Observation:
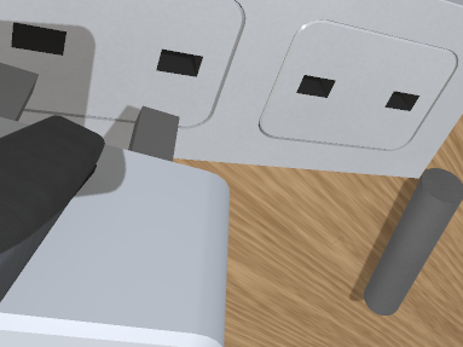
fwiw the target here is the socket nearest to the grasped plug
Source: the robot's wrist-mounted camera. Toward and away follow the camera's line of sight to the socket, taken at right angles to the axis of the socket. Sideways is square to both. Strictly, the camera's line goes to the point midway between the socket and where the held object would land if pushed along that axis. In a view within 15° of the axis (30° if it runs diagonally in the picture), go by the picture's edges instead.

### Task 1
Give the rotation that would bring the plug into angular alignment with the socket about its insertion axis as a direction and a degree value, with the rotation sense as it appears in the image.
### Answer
anticlockwise 7 deg
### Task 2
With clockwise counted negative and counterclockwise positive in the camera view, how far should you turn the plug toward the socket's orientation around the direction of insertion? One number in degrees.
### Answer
+7°
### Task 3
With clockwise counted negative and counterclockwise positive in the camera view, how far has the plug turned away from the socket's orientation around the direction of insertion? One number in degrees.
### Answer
-7°
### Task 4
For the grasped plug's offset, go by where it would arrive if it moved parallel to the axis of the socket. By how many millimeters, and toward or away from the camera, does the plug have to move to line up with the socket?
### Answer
4.5 mm toward the camera.
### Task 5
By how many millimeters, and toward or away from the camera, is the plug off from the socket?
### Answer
4.5 mm away from the camera.
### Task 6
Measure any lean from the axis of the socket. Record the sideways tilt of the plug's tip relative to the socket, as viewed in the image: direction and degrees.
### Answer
Right, 8°
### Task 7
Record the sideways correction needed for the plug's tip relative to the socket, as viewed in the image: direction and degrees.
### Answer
Left, 8°
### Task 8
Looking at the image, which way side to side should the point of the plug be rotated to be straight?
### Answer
Left
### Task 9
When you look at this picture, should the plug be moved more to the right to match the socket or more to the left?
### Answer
right
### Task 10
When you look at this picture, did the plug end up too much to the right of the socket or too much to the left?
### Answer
left
